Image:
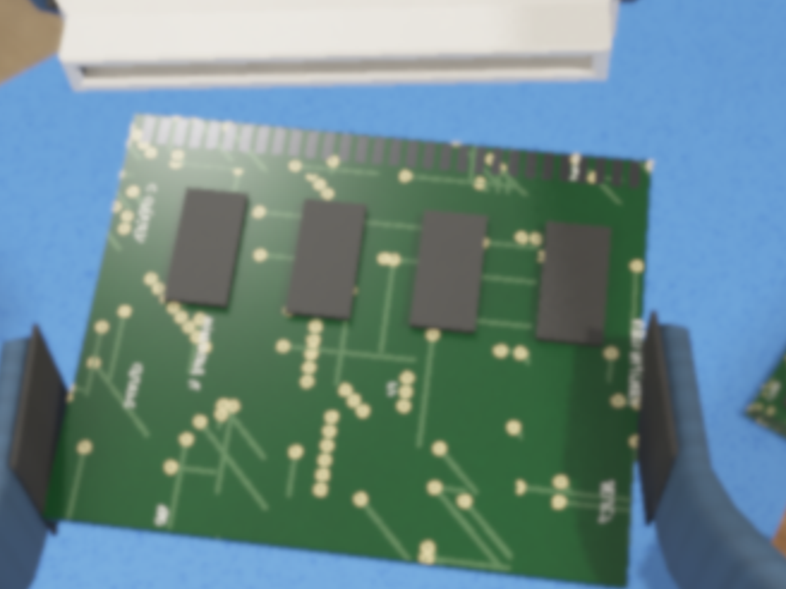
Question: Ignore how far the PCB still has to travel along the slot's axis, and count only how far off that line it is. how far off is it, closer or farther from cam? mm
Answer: farther, 1.2 mm

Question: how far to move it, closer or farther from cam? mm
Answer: closer, 1.2 mm

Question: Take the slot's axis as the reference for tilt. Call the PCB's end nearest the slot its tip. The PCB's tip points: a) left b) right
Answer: b

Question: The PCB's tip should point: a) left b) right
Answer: a

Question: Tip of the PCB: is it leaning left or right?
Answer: Right.

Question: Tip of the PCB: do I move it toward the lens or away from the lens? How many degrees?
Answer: Away from the lens, 7°

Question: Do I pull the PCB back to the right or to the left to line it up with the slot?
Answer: left

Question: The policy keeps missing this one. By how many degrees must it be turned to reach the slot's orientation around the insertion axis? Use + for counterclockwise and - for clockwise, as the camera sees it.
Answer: 2°

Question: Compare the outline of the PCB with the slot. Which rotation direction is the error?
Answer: Clockwise
